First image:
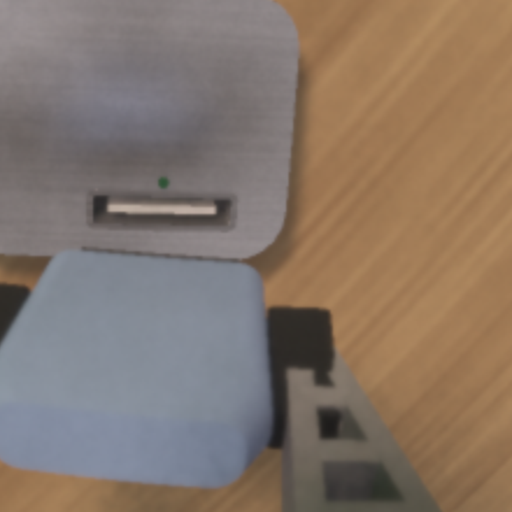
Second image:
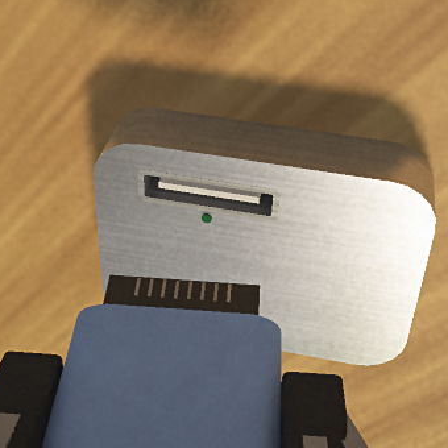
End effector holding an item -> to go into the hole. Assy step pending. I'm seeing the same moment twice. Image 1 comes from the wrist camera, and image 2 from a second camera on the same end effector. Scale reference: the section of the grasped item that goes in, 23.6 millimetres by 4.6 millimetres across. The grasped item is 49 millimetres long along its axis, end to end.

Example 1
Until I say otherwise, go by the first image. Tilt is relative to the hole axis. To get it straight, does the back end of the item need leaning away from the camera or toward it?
Away from the camera
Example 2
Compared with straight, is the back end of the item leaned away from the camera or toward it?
Toward the camera
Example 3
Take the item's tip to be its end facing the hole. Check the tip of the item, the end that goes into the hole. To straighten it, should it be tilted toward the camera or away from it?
Toward the camera
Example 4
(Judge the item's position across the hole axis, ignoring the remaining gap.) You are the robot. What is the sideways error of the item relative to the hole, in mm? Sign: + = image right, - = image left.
-1.6 mm
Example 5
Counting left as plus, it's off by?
1.6 mm
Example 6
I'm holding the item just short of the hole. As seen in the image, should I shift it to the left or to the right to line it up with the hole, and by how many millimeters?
To the right, 1.6 mm
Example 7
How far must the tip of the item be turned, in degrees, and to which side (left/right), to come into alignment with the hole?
7 degrees, left
